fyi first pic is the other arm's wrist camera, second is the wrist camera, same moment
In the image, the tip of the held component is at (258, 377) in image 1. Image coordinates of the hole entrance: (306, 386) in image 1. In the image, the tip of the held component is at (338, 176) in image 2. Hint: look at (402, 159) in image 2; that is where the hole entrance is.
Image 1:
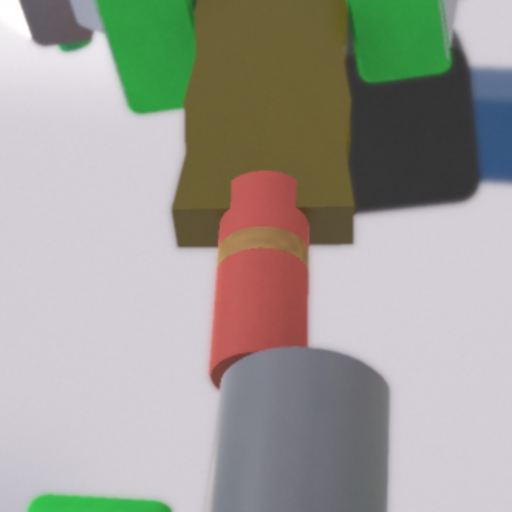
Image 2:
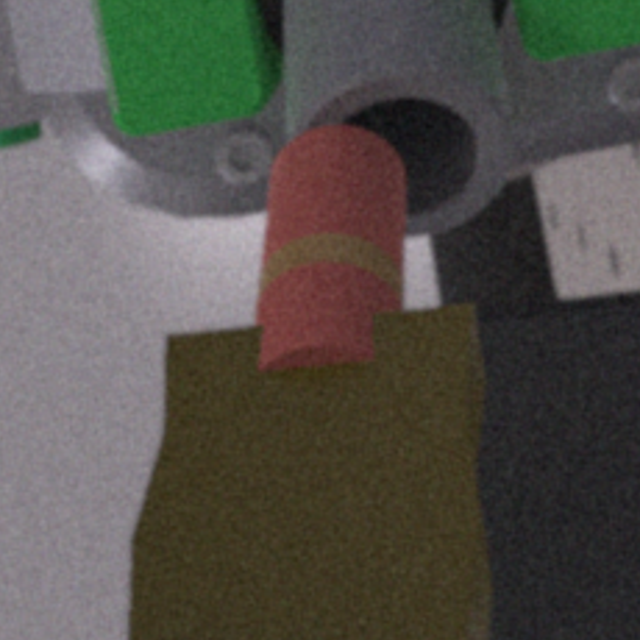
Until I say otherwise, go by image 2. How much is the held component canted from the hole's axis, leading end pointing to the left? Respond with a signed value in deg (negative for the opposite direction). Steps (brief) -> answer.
Leading end at (338, 176)
20 mm back along its center line: (320, 455)
If it were straight, that would be at (356, 466)
The difference has a component of 34.5 px to the left
At about 21.93 px/mm, that's 34.5 / 21.93 = 1.6 mm
Its tail end leans asin(1.6 / 20) = 5° that way, so its leading end points to the right
=> -5
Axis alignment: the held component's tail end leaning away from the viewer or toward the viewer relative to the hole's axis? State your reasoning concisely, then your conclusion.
Leading end at (338, 176)
20 mm back along its center line: (320, 455)
If it were straight, that would be at (356, 466)
The difference has a component of 13.6 px toward the viewer
At about 14.92 px/mm, that's 13.6 / 14.92 = 0.9 mm
Its tail end leans asin(0.9 / 20) = 3° that way, so its leading end points away from the viewer
=> Toward
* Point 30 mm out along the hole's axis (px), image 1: (331, 84)
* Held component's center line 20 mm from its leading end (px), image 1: (266, 171)
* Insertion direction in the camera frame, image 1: [-0.03, 0.72, -0.69]
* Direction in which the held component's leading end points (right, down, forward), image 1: [0.04, 0.69, -0.72]
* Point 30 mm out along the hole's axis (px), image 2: (451, 632)
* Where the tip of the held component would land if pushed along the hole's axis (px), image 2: (338, 170)
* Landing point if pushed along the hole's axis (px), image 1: (257, 383)
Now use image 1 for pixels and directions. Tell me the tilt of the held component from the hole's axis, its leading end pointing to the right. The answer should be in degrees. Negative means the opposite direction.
4
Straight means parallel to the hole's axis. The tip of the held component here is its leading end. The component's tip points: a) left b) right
b
